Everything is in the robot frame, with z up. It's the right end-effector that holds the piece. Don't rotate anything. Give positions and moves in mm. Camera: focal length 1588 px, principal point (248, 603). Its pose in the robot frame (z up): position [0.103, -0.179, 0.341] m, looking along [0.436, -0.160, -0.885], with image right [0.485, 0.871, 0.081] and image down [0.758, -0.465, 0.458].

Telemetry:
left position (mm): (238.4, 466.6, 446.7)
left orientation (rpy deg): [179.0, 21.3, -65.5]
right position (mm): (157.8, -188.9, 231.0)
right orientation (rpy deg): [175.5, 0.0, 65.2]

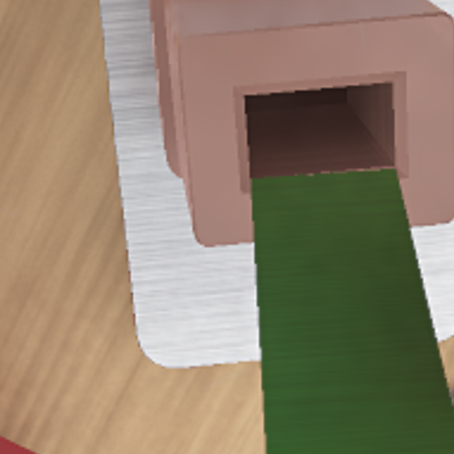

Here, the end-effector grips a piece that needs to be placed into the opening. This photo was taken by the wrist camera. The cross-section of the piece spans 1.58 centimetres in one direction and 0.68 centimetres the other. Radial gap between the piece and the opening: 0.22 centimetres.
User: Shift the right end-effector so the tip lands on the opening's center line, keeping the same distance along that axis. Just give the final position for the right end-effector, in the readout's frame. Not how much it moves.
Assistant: (161.7, -184.8, 231.0)
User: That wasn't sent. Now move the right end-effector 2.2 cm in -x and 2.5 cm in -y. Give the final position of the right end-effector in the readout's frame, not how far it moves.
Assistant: (135.8, -213.9, 231.0)
